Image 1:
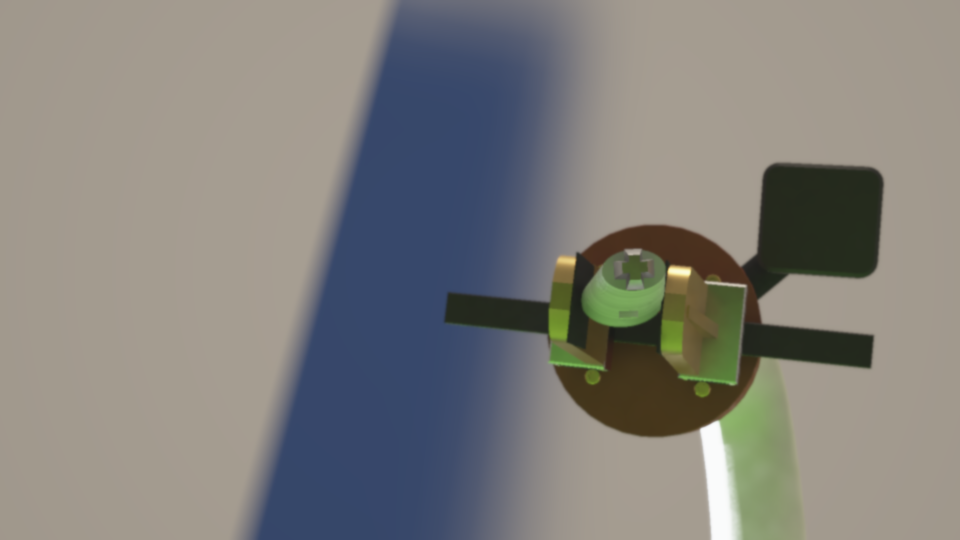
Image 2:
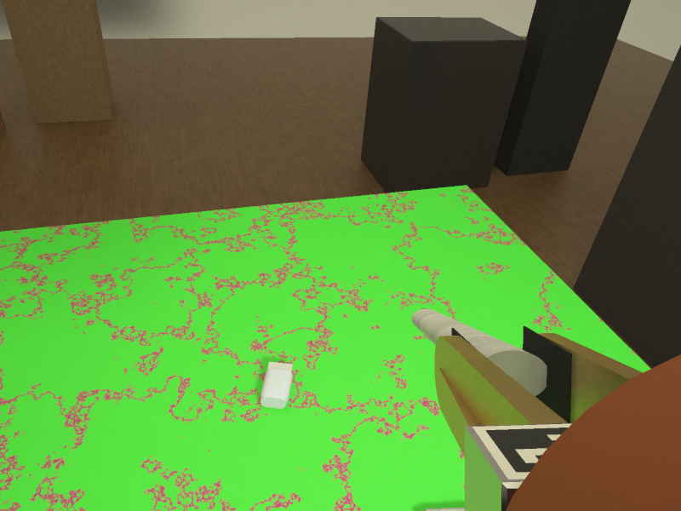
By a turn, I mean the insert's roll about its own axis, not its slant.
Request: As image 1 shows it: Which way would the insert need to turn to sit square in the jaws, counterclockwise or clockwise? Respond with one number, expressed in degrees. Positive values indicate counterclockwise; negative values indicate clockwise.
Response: -9
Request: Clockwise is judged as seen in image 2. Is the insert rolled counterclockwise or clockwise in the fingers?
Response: Clockwise
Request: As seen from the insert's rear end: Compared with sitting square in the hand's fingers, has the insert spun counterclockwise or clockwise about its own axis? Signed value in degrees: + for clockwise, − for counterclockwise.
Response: 9
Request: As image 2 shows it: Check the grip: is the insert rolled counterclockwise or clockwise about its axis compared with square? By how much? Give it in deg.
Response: Clockwise, 9°
